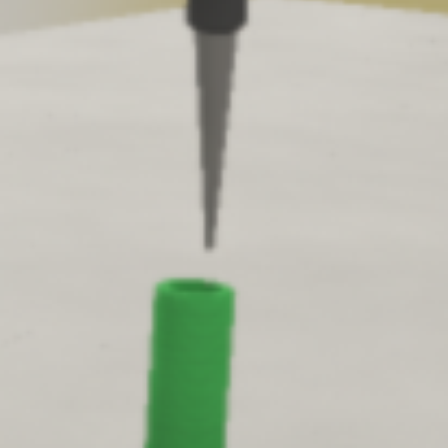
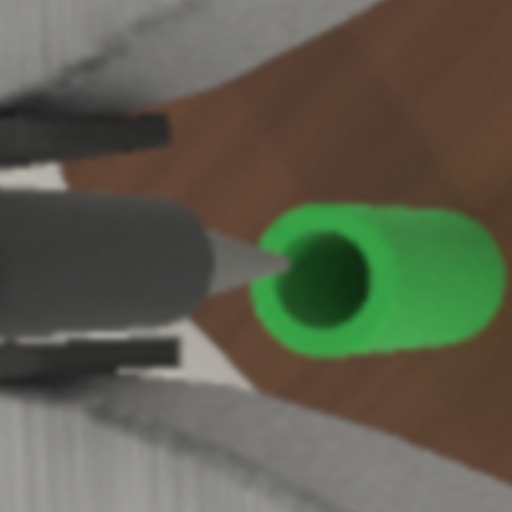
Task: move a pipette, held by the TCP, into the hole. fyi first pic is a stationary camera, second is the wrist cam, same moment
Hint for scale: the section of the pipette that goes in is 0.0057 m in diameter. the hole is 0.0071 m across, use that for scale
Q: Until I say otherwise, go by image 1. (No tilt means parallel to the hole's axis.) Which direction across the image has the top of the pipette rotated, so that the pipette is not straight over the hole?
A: Left
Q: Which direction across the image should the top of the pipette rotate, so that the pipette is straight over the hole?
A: Right
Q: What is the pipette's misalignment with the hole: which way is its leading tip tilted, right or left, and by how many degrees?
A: Right, 2 degrees
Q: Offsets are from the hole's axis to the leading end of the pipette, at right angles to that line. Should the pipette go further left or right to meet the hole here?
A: left
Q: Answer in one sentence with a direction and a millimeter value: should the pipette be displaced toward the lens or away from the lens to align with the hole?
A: It should be displaced 0.8 mm away from the lens.
